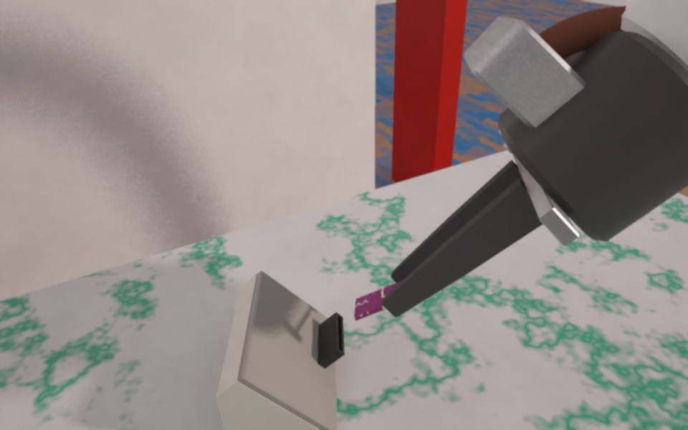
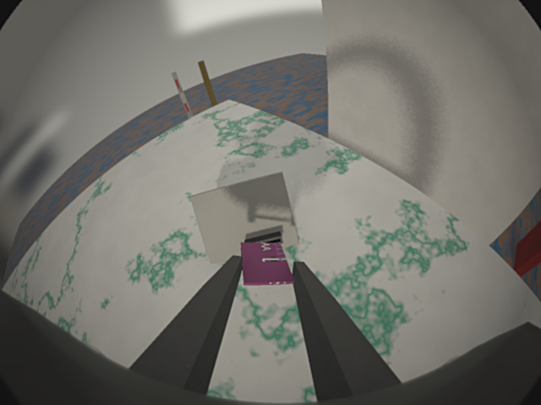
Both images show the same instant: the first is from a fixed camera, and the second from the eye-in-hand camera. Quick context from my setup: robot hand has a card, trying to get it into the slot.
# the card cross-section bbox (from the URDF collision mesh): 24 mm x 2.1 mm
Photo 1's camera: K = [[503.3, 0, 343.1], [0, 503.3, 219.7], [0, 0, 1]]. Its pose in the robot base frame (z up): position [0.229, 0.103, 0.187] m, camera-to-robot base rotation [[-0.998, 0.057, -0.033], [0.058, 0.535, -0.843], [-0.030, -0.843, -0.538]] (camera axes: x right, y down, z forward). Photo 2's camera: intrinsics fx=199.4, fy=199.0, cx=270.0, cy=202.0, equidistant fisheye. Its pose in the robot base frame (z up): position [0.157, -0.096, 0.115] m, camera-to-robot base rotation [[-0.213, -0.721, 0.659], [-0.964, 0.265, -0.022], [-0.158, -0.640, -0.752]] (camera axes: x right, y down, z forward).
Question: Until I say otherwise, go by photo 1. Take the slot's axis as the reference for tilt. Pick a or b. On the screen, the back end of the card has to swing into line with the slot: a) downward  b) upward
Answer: b
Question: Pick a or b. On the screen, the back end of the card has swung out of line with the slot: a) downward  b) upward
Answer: a
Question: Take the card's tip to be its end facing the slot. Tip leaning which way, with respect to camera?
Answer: Toward the camera.
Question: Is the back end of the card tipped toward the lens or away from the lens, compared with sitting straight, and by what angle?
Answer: Away from the lens, 15.2°
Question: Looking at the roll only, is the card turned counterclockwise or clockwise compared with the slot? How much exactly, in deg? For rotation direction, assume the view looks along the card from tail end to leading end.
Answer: clockwise, 19.8°
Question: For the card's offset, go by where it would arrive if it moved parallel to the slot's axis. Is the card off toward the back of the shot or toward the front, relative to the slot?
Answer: Toward the front
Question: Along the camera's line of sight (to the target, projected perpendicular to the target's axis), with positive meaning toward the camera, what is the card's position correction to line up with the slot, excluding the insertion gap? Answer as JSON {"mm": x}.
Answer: {"mm": -3.1}
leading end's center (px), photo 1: (355, 309)
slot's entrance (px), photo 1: (340, 332)
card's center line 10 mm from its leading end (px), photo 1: (373, 302)
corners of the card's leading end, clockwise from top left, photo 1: (355, 298), (357, 302), (355, 321), (353, 317)
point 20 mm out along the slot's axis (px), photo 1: (368, 311)
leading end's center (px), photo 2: (260, 243)
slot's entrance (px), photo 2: (263, 244)
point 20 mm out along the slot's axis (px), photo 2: (262, 254)
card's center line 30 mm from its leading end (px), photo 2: (268, 280)
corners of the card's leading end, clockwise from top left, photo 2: (240, 242), (280, 242), (280, 245), (240, 244)
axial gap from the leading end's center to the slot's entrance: 16.6 mm
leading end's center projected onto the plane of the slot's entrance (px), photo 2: (261, 236)
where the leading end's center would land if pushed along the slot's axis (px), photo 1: (332, 326)
